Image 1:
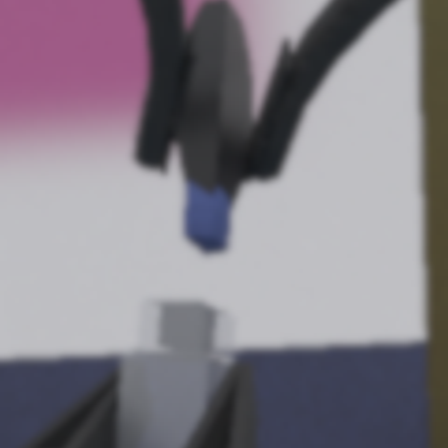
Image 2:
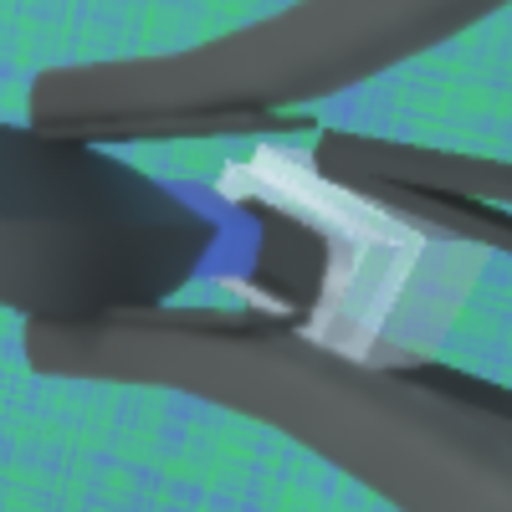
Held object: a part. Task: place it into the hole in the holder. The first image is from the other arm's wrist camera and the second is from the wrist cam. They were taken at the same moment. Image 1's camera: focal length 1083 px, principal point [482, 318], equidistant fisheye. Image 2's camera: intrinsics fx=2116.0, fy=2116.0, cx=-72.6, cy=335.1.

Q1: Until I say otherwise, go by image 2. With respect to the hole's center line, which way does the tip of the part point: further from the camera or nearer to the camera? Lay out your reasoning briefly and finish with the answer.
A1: Tip at [220, 225]
20 mm back along its center line: [58, 218]
If it were straight, that would be at [93, 215]
The difference has a component of 35.6 px further from the camera
At about 12.28 px/mm, that's 35.6 / 12.28 = 2.9 mm
Its tail end leans asin(2.9 / 20) = 8° that way, so its tip points nearer to the camera
=> nearer
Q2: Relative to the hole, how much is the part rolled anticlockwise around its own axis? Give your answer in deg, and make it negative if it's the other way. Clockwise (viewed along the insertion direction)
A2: -3
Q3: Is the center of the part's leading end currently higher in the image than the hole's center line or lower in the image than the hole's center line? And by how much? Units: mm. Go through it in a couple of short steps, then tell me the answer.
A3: Tip at [220, 225], hole at [271, 251]
Gap along the axis ≈ 9.0 mm
Pushed straight in, it lands at [269, 229]
Its miss has a component of 21.8 px toward the top of the picture
Scale that way ≈ 12.29 px/mm
Offset = 21.8 / 12.29 = 1.8 mm
=> 1.8 mm higher
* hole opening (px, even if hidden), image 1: [190, 307]
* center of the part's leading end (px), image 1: [207, 245]
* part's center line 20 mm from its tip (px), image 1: [215, 117]
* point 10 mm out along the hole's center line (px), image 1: [196, 236]
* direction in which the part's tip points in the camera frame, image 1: [0.03, 0.97, -0.25]
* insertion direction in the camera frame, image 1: [-0.04, 0.99, -0.13]
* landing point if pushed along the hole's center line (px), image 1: [202, 308]
